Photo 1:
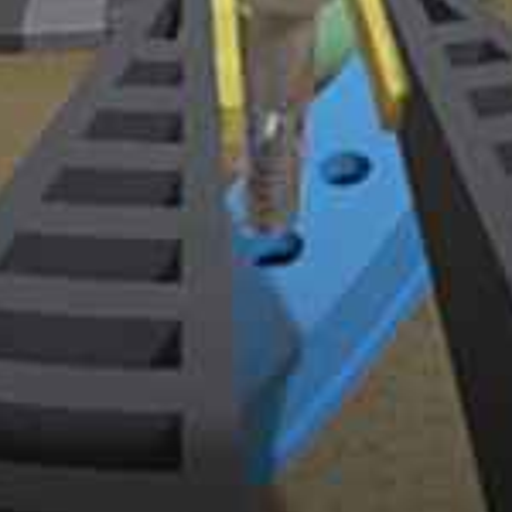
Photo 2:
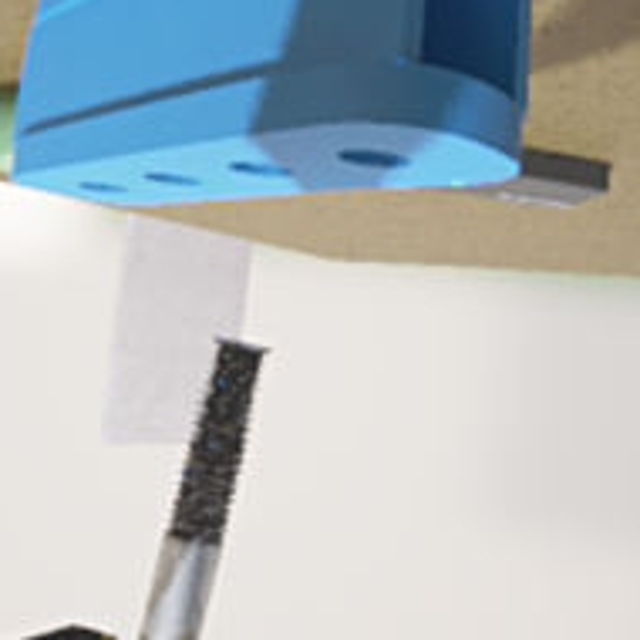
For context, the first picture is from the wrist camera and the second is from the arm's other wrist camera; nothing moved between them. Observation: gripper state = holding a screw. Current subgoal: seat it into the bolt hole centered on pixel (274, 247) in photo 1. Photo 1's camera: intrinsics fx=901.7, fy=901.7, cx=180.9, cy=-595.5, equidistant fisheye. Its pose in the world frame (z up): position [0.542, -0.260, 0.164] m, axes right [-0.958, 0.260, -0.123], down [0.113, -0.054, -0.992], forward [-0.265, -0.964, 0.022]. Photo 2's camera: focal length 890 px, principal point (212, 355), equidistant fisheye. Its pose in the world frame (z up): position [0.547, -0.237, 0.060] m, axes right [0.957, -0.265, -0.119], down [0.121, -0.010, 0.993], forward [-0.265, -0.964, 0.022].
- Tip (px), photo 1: (268, 215)
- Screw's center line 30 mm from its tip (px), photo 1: (280, 63)
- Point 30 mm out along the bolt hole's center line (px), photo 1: (258, 128)
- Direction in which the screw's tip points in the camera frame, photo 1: [0.00, 1.00, 0.00]
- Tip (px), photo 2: (243, 341)
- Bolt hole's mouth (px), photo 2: (260, 169)
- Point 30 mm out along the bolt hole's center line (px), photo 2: (234, 386)
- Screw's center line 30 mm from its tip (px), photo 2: (184, 575)
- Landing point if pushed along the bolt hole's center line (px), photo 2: (265, 151)
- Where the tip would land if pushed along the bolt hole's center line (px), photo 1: (280, 304)
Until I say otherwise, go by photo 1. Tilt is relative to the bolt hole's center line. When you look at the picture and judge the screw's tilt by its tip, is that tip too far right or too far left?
The tip is too far left.
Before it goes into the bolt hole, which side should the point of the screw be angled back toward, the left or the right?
It should be angled back toward the right.
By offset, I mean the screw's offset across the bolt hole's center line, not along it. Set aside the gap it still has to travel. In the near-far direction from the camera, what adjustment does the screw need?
Move it farther from the camera.
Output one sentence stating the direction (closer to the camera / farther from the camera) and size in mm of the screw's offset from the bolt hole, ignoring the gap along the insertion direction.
The screw is 12.2 mm closer to the camera.
